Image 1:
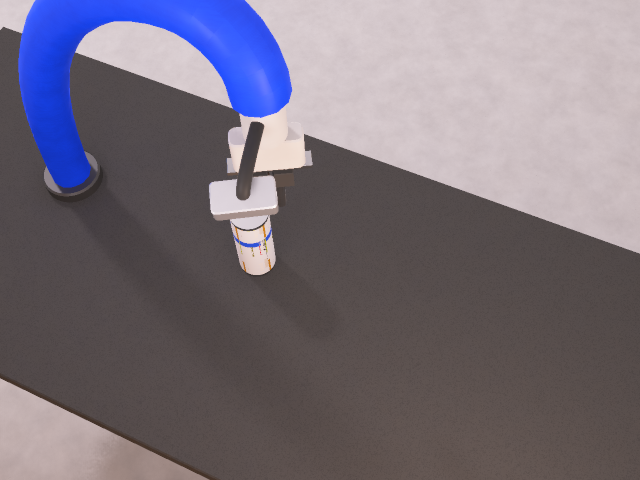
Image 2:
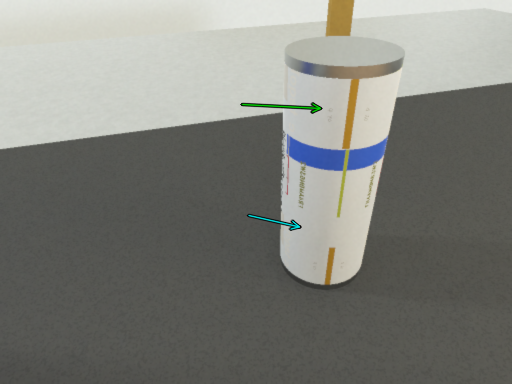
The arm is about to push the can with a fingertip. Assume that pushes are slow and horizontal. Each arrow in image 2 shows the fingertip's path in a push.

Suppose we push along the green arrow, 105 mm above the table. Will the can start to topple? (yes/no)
yes
